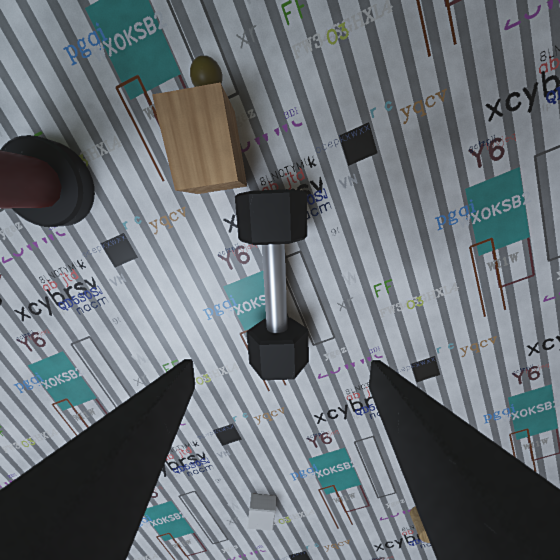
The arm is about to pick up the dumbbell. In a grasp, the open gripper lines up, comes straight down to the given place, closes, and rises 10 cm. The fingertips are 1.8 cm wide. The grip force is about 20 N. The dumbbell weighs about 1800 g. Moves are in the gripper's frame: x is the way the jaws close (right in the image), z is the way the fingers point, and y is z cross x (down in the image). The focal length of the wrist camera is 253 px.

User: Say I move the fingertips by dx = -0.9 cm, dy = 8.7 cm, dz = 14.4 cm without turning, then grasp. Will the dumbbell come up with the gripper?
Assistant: No.

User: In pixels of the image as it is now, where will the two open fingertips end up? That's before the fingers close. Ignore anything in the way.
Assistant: (233, 360) and (314, 360)

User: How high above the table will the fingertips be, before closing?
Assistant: 3.5 cm
